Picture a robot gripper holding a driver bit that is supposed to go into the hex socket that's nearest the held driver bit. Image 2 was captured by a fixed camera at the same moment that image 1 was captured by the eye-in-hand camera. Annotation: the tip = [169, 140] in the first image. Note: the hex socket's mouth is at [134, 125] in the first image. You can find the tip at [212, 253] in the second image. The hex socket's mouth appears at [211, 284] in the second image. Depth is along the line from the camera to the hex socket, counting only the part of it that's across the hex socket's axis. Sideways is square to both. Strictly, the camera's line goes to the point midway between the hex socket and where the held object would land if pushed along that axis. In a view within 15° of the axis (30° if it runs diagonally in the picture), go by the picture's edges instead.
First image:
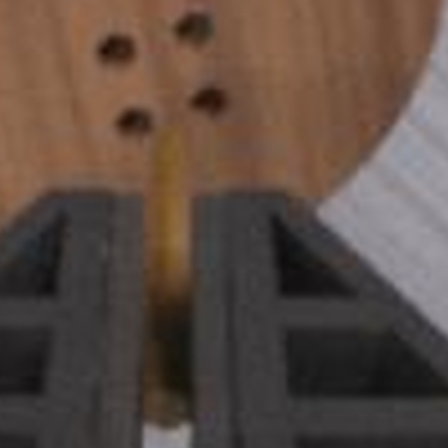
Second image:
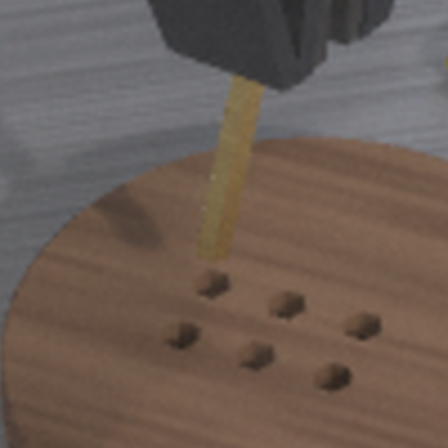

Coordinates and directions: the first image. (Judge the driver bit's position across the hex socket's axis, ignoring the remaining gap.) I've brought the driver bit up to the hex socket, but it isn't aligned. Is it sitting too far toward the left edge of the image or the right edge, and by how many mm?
The right edge, 2 mm
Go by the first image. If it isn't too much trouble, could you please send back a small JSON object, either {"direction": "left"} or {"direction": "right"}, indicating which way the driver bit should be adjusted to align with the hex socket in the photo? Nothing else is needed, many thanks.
{"direction": "left"}
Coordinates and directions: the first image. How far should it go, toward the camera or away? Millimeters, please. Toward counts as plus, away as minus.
-1 mm
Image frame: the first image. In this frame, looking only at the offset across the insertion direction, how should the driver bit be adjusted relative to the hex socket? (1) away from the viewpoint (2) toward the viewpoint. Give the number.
1
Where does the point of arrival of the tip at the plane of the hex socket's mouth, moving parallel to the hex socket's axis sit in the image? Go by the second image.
[214, 301]
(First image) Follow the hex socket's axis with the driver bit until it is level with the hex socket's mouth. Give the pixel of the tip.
[153, 108]
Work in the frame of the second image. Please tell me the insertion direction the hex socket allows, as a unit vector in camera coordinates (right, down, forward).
[0.14, 0.62, 0.77]
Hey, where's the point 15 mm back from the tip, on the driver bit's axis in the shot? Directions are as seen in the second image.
[241, 114]
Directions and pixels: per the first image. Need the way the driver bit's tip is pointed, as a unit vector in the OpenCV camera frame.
[0.00, -0.38, 0.93]
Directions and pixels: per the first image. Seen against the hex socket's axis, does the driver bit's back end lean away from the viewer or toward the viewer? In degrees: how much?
toward, 9°
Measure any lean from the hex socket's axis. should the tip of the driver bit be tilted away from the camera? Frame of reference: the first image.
no
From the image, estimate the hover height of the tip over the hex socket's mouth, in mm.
6 mm
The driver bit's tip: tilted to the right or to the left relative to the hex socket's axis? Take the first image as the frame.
right
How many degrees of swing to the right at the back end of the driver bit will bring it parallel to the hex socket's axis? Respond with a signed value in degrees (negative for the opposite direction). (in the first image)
11
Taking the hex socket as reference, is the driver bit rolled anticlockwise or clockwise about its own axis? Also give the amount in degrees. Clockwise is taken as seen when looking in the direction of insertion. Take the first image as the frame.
Can't tell exactly from this view: somewhere between 23° clockwise and 6° anticlockwise. I'd look again from closer, or from another side.
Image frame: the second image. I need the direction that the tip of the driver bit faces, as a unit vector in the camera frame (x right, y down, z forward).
[-0.06, 0.71, 0.70]
